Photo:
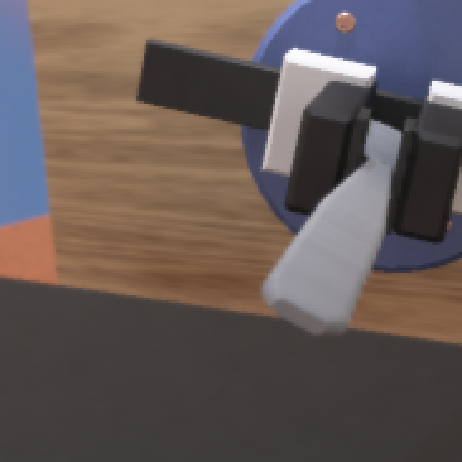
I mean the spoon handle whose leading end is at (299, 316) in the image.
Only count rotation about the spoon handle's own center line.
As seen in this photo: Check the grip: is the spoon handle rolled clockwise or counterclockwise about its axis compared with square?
Clockwise
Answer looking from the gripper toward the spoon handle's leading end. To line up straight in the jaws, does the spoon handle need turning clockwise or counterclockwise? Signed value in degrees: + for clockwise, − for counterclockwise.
16
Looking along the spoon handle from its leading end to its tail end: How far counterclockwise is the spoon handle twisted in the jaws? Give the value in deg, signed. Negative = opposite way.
-16
